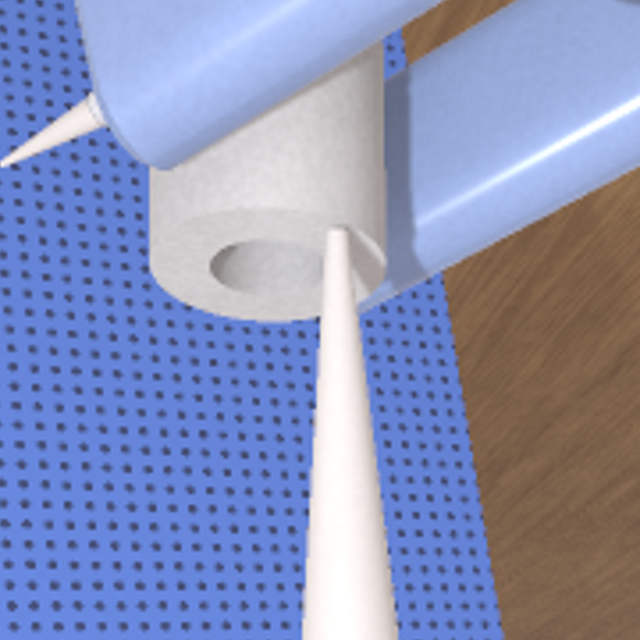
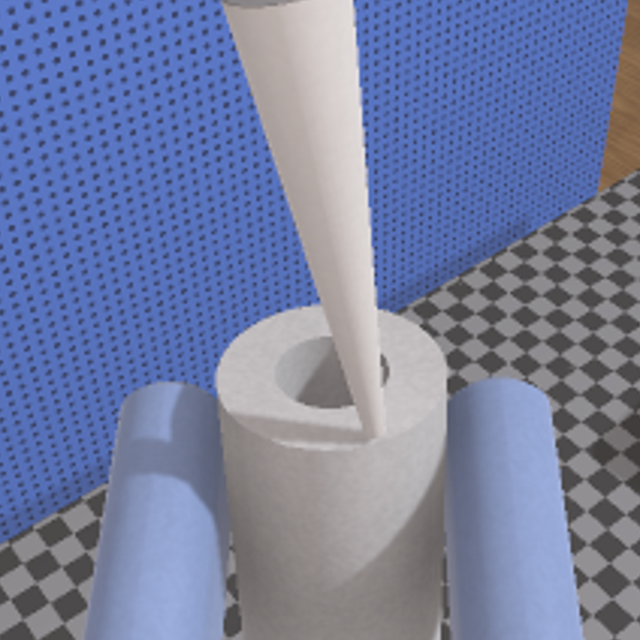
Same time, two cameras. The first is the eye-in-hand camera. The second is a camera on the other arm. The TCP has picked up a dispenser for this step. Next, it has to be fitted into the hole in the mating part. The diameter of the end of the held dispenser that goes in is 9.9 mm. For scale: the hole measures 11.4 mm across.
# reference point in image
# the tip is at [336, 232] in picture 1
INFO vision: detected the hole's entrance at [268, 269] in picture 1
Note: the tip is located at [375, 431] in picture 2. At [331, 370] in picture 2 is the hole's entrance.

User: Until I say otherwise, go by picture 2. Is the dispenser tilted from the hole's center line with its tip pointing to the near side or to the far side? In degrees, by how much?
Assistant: 3° to the near side

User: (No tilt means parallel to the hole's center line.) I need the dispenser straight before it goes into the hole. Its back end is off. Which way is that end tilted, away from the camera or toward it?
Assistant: Away from the camera.

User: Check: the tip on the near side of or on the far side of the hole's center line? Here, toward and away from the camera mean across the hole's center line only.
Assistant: near side
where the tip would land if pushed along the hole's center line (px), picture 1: [336, 223]
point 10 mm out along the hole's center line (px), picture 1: [268, 367]
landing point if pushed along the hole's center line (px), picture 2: [375, 438]
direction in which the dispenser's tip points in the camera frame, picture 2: [0.17, 0.87, 0.47]
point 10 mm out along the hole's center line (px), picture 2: [328, 287]

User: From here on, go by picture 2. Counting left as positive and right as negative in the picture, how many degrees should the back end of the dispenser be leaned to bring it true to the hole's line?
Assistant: -8°

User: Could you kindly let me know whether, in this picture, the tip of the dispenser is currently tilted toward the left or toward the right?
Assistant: The tip is tilted toward the right.
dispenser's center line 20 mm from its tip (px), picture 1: [344, 453]

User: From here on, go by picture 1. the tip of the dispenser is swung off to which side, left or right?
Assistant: left

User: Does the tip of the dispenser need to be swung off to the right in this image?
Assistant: Yes.

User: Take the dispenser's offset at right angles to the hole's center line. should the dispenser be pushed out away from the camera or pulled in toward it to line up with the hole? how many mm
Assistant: pushed out away from the camera, 8.7 mm

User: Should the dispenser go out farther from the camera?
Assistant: Yes

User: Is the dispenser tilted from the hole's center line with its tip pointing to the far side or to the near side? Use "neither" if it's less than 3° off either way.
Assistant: near side

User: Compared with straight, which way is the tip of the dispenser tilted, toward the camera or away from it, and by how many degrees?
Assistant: Toward the camera, 9°
